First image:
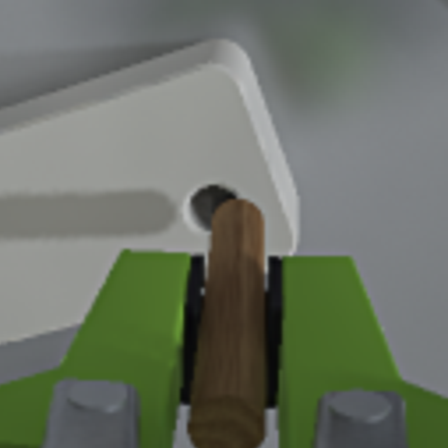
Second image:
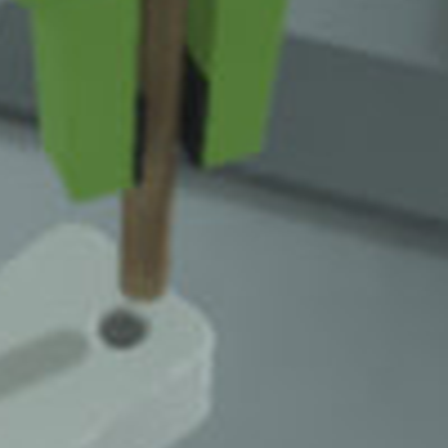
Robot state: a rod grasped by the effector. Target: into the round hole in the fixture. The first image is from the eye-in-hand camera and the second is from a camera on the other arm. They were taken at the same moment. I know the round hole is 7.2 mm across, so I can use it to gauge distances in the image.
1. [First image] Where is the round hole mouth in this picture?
[213, 211]
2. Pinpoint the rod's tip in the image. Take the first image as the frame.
[238, 222]
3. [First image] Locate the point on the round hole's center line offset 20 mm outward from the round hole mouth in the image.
[201, 266]
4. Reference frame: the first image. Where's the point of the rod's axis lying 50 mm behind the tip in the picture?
[228, 400]
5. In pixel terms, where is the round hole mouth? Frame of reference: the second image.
[120, 326]
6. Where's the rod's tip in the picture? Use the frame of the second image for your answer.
[143, 284]
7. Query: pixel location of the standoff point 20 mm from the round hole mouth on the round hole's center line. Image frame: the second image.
[121, 232]
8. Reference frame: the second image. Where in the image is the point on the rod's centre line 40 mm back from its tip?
[154, 66]
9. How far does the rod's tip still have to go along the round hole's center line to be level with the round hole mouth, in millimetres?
6.5 mm
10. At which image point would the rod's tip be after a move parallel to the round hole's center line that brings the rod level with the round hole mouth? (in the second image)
[142, 313]
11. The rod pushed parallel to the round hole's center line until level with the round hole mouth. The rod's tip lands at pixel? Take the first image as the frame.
[240, 206]
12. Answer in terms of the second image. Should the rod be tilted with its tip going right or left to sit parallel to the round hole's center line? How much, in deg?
right, 1°
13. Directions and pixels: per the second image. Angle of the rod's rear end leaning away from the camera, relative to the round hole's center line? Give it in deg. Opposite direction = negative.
2
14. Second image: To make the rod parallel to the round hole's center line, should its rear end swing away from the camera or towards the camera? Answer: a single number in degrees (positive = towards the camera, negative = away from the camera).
2
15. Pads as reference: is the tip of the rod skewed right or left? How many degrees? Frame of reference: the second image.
0°
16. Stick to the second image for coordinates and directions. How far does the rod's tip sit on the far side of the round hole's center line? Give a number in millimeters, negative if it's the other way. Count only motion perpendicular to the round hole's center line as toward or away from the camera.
2.3
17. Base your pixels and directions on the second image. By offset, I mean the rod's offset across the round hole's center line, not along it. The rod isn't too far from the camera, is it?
Yes, it is.
